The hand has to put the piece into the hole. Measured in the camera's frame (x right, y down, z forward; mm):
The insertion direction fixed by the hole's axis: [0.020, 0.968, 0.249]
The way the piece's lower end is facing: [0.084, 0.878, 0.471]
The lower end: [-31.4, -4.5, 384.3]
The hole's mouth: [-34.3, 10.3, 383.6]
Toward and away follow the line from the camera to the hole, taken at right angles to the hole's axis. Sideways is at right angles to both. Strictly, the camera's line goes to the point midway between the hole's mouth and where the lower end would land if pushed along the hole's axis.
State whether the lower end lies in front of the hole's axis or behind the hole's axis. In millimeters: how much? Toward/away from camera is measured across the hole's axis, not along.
Behind, 4.1 mm
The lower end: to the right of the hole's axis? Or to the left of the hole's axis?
Right
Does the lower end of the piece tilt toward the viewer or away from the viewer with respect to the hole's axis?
Away
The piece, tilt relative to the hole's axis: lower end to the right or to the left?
Right
